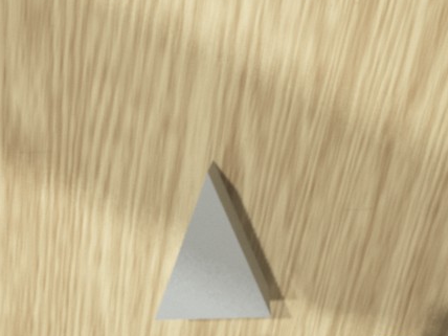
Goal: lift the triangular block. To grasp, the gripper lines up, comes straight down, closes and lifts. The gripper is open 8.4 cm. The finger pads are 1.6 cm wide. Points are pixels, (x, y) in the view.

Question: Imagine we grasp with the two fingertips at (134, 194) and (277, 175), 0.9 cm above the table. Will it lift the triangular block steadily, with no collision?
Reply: Yes.
